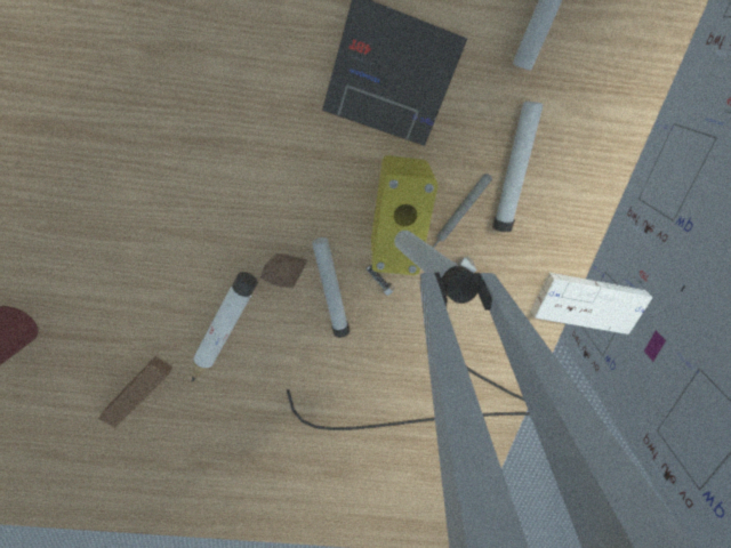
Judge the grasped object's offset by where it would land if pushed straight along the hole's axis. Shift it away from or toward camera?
Toward
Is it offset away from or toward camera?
Away
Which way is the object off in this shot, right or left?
It's off to the left.
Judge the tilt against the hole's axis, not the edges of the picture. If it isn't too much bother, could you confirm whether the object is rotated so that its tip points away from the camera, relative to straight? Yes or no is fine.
Yes
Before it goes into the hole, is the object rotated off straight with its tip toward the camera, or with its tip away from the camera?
It's rotated with its tip away from the camera.
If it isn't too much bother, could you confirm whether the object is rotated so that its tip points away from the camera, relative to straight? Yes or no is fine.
Yes
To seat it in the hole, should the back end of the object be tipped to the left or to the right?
left
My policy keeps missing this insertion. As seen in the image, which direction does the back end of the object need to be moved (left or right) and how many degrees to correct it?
Left, 13.8 degrees
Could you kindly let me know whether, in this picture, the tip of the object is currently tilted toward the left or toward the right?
The tip is tilted toward the left.
